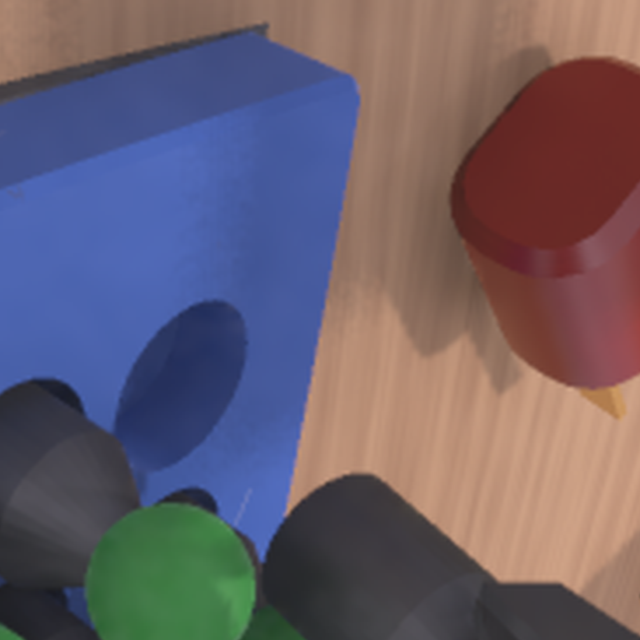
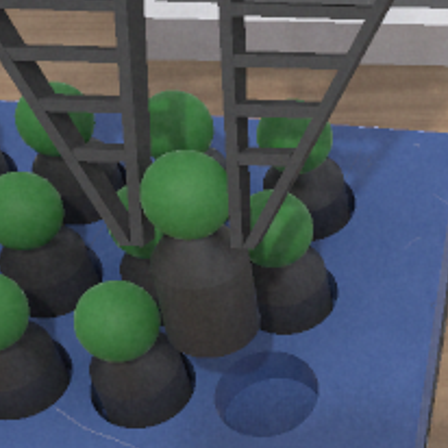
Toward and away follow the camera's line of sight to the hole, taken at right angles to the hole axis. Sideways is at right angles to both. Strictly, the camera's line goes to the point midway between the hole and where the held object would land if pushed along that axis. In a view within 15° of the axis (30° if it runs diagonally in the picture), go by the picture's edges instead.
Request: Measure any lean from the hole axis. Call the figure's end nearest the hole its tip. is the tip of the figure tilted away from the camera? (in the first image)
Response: yes
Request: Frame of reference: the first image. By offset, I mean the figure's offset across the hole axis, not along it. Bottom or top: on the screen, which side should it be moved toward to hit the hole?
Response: top
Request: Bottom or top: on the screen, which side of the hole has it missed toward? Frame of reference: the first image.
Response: bottom
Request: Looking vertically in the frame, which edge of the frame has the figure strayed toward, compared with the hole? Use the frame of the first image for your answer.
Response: The bottom edge
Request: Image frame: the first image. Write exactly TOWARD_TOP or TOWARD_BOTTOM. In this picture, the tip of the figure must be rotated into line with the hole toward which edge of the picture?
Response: TOWARD_BOTTOM
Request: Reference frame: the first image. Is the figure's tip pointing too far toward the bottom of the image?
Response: No
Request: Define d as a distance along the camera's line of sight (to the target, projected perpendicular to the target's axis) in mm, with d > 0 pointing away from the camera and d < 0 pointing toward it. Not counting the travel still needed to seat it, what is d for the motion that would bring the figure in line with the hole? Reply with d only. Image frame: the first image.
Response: -3.2
